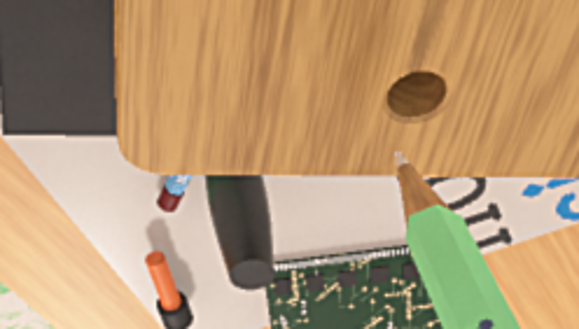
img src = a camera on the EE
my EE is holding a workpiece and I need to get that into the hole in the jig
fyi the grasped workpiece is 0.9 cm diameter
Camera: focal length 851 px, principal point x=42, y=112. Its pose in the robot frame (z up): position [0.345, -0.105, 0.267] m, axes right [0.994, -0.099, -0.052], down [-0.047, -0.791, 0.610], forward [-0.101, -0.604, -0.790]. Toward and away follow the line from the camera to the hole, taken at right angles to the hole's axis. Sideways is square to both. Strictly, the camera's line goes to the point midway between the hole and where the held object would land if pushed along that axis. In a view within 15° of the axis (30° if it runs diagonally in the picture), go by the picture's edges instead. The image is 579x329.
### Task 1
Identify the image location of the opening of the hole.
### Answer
x=417, y=97

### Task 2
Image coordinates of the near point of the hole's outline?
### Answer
x=408, y=76

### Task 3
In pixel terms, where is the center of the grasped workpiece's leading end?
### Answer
x=397, y=152

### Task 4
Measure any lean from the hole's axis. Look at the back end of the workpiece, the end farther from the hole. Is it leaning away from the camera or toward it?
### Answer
Toward it

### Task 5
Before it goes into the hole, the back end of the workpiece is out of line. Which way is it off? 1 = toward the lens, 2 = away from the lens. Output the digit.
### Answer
1

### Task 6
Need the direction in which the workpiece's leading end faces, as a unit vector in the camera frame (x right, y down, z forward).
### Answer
[0.09, -0.52, 0.85]

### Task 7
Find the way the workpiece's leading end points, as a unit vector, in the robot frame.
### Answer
[0.03, -0.11, -0.99]

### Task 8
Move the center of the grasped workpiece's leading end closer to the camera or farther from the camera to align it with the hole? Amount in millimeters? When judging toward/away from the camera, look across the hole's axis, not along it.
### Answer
6.4 mm closer

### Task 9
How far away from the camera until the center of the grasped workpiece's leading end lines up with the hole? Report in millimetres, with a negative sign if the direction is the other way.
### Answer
-6.4

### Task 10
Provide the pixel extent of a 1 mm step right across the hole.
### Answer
6.2

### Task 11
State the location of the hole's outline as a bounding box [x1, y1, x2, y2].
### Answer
[387, 73, 448, 120]

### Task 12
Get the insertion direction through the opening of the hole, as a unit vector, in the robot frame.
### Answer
[0.00, 0.00, -1.00]

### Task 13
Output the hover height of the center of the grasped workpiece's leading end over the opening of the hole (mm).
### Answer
4.4

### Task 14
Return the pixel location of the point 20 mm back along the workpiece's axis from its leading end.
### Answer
x=431, y=223

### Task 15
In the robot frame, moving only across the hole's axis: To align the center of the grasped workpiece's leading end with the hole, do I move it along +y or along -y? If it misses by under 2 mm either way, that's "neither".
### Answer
+y

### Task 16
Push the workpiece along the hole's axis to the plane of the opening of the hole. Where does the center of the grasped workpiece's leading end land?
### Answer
x=390, y=137
